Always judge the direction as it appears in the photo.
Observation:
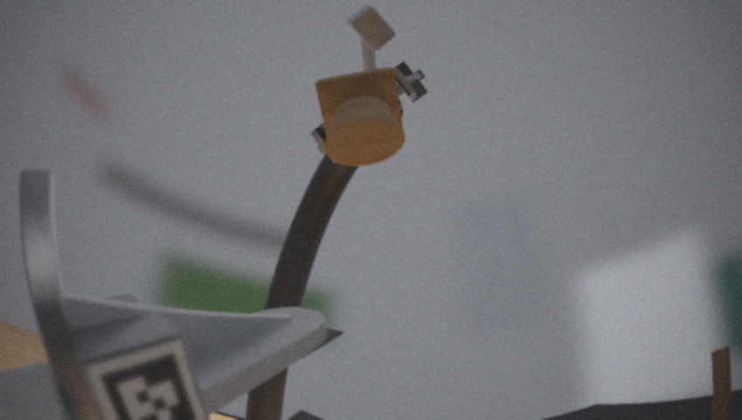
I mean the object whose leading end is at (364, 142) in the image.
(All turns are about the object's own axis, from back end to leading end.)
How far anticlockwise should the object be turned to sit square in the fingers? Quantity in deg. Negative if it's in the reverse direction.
28
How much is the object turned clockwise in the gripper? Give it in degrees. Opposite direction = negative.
28
